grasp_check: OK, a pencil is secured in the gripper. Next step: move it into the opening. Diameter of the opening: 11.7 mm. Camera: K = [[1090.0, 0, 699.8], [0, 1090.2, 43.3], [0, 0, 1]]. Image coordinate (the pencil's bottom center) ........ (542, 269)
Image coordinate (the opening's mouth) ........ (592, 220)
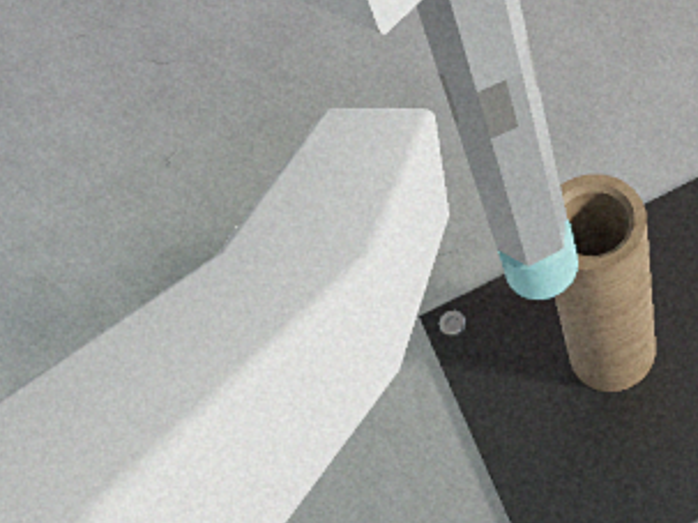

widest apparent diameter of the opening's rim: 73 px
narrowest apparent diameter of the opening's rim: 63 px
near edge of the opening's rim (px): (599, 252)
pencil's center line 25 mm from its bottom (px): (517, 180)
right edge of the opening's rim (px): (627, 212)
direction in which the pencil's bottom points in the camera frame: [0.02, 0.63, 0.78]
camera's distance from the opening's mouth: 18.0 cm
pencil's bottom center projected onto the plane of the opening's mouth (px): (547, 289)

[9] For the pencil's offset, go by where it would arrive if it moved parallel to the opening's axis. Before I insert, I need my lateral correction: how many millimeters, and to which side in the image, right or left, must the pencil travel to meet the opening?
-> 9.0 mm, right

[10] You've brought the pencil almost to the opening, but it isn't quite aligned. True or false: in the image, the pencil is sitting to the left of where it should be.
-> True

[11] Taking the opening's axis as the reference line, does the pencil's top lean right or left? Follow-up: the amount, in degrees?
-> 1° left

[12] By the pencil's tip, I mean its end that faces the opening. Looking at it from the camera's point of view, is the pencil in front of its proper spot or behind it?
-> front

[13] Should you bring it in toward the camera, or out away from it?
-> Out away from it

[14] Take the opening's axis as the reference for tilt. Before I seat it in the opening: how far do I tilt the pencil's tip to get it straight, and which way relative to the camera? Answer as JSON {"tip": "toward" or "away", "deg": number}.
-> {"tip": "away", "deg": 2}

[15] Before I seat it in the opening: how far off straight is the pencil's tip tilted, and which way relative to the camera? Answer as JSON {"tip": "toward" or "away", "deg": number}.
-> {"tip": "toward", "deg": 2}
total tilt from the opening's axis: 2°
